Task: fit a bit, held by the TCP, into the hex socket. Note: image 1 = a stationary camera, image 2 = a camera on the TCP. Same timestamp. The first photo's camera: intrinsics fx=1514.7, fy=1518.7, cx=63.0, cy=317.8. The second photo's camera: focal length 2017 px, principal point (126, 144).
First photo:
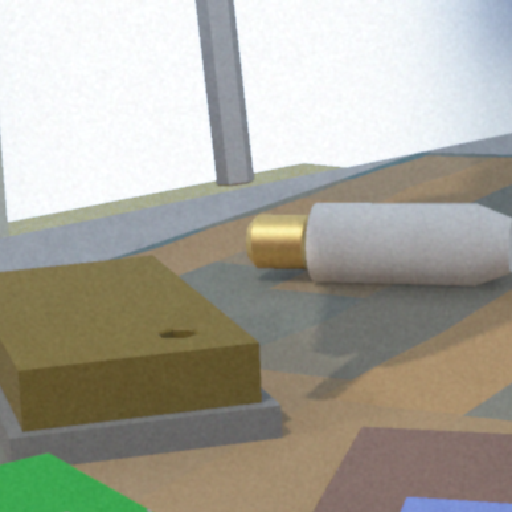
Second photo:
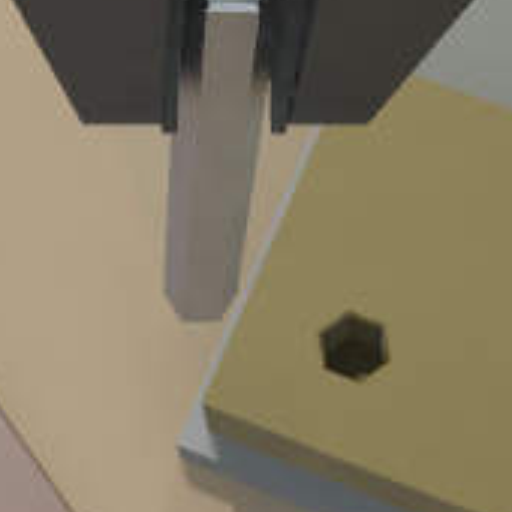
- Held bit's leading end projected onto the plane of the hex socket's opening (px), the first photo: (242, 343)
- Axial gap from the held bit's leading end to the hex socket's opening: 23.4 mm
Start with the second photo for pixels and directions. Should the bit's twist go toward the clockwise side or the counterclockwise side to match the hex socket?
clockwise
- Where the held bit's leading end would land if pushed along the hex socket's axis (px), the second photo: (217, 381)
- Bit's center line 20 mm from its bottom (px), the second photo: (210, 192)
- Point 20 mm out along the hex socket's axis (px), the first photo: (171, 202)
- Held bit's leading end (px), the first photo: (235, 184)
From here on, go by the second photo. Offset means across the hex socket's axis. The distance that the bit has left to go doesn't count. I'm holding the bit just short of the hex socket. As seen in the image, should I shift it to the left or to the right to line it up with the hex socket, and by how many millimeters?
To the right, 12.0 mm
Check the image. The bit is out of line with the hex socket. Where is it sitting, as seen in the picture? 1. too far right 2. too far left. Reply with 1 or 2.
2
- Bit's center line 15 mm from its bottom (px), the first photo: (223, 78)
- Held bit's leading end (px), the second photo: (200, 293)
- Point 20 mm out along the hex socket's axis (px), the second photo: (355, 269)
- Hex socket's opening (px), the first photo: (178, 333)
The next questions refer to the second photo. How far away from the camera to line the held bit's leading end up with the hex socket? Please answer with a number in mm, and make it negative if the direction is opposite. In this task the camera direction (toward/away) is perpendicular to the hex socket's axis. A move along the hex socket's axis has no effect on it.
+2.0
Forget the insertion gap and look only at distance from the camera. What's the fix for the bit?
Move it away from the camera.
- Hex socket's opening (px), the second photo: (354, 347)
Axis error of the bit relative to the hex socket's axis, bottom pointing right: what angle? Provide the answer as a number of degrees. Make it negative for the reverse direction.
-6
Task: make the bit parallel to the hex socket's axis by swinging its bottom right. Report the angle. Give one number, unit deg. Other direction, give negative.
+6
